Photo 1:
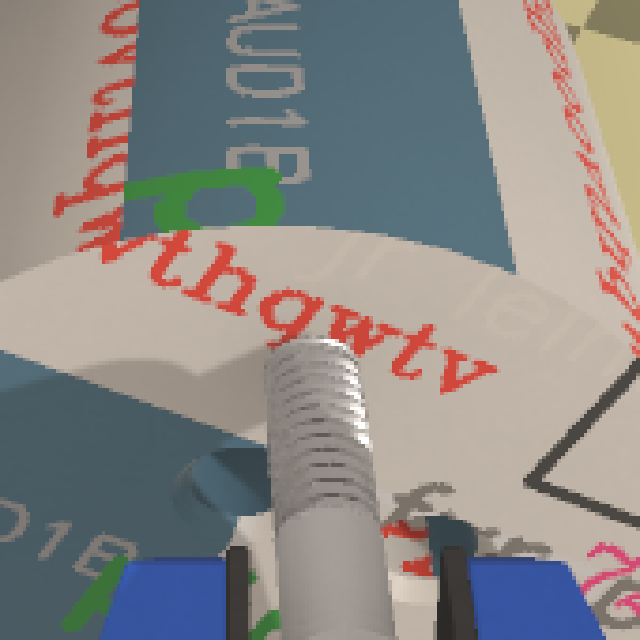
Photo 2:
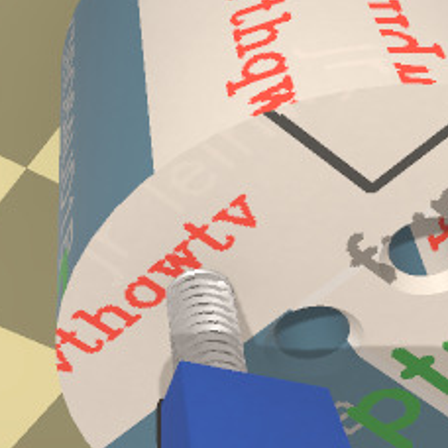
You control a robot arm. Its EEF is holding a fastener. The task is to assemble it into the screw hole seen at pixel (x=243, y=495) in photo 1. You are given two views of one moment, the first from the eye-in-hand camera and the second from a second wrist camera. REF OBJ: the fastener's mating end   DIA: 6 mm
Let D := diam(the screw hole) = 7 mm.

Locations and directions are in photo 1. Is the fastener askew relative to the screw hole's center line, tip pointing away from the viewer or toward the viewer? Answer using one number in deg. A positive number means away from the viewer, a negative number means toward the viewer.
1
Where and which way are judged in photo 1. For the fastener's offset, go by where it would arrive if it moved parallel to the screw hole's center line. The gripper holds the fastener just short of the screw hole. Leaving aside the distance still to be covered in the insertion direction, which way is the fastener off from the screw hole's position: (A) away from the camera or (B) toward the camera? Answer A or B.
B
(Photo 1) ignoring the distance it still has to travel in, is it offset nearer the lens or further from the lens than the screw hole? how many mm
nearer the lens, 11.9 mm
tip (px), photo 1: [311, 367]
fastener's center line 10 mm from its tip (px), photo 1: [326, 517]
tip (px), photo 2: [199, 292]
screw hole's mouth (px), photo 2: [314, 342]
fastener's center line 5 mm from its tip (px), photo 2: [205, 339]
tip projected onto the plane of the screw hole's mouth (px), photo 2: [199, 290]
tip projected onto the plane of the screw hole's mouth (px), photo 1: [311, 364]
